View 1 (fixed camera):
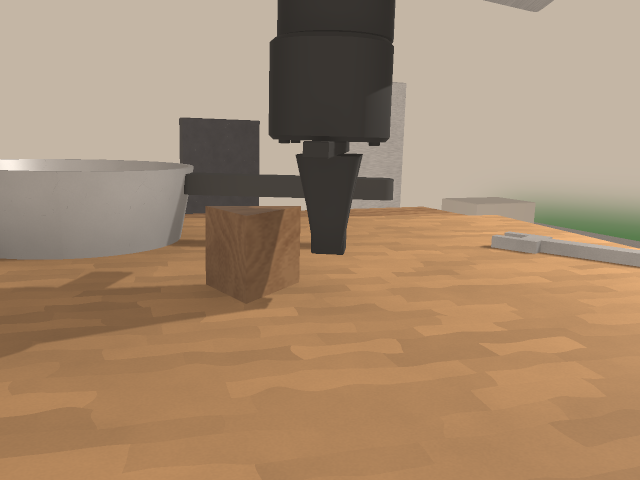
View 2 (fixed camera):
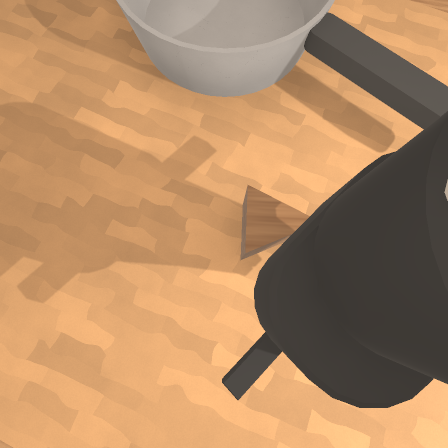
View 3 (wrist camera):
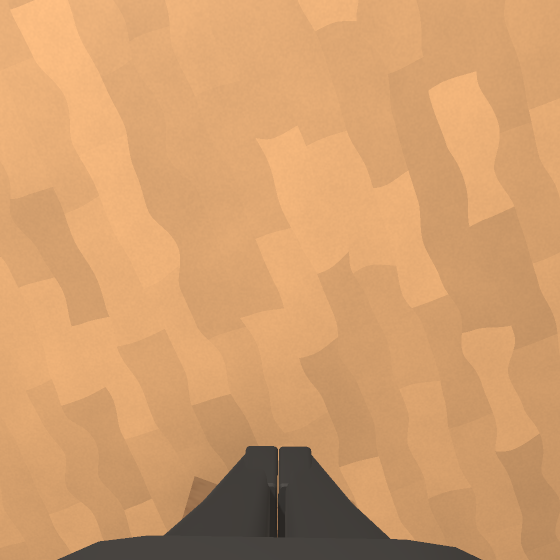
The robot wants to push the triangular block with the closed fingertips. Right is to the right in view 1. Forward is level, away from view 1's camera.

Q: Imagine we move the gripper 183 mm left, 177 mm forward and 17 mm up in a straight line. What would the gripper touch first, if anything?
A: The triangular block
